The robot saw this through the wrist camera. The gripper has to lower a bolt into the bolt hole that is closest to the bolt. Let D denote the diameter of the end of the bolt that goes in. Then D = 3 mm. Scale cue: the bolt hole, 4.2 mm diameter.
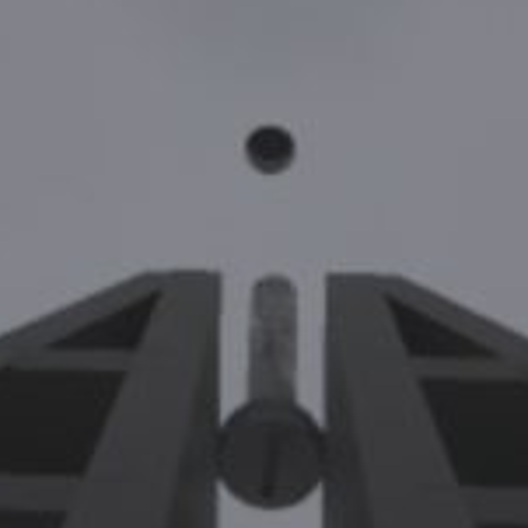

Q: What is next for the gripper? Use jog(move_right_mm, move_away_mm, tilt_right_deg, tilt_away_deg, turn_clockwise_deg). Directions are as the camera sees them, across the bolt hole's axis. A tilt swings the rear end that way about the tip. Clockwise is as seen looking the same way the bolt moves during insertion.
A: jog(-0.5, -0.3, 0, 0, 0)
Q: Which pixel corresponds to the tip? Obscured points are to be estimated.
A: [274, 294]
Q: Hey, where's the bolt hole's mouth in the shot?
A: [270, 150]
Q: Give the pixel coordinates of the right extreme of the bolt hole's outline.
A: [296, 150]
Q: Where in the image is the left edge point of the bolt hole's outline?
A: [243, 149]
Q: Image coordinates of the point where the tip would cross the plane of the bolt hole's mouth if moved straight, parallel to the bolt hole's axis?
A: [275, 154]
